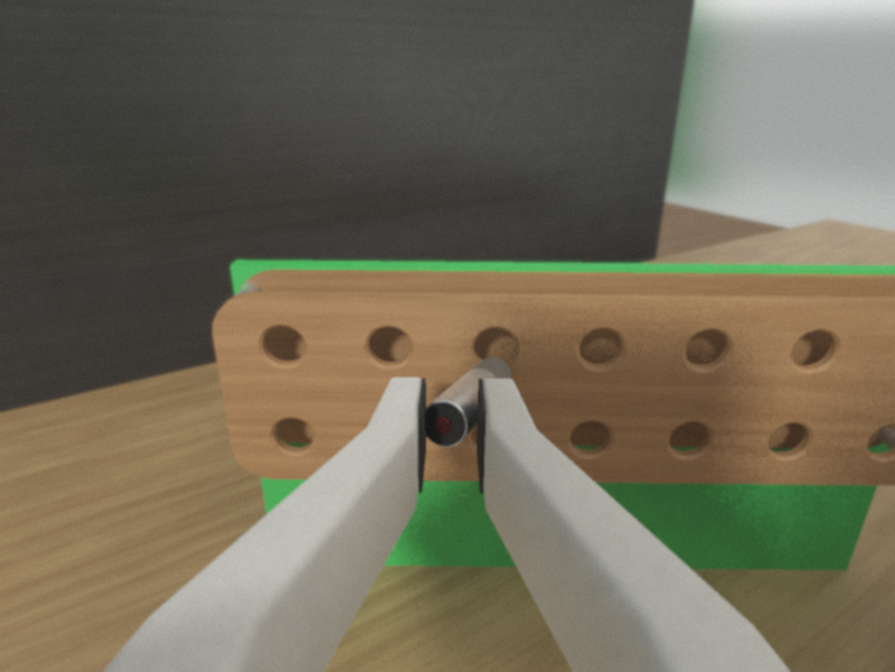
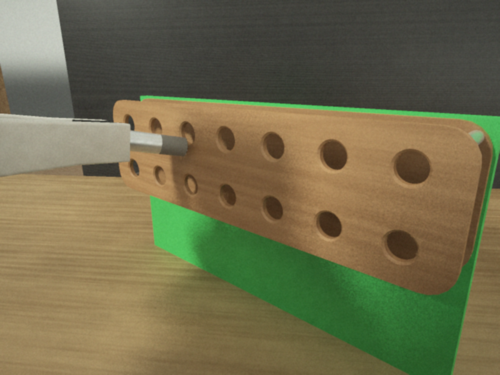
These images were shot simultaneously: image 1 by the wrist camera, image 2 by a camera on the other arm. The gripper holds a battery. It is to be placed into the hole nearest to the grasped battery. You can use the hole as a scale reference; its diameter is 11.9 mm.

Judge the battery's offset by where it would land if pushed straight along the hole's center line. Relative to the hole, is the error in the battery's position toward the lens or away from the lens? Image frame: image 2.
Away from the lens
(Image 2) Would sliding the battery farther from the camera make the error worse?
Yes
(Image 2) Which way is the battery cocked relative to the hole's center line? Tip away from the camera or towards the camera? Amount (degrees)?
15 degrees towards
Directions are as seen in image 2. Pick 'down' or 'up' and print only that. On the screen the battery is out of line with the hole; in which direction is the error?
down
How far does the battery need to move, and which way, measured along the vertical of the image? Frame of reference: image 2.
6.9 mm toward the top
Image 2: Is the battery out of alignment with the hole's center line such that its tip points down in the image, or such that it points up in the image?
Down
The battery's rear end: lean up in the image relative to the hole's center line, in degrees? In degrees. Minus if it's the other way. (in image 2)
16
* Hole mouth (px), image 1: [495, 349]
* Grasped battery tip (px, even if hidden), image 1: [493, 375]
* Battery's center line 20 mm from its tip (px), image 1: [474, 394]
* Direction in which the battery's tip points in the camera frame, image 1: [0.31, -0.18, 0.93]
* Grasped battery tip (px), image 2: [184, 147]
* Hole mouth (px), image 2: [186, 133]
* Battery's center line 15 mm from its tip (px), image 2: [157, 144]
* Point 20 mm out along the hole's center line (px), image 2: [155, 138]
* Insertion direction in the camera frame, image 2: [0.66, -0.23, 0.71]
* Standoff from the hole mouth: 1.9 mm
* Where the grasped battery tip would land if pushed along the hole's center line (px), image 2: [187, 146]
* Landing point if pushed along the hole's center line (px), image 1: [493, 372]
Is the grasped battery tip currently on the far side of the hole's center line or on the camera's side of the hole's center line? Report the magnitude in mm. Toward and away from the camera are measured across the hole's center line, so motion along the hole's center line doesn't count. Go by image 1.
7.1 mm to the far side
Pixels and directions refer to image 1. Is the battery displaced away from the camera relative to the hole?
Yes
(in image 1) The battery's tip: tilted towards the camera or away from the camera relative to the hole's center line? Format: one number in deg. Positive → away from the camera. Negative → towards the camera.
16
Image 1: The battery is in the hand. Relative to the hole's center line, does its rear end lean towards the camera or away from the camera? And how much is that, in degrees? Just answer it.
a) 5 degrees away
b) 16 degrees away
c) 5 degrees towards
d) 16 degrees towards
d
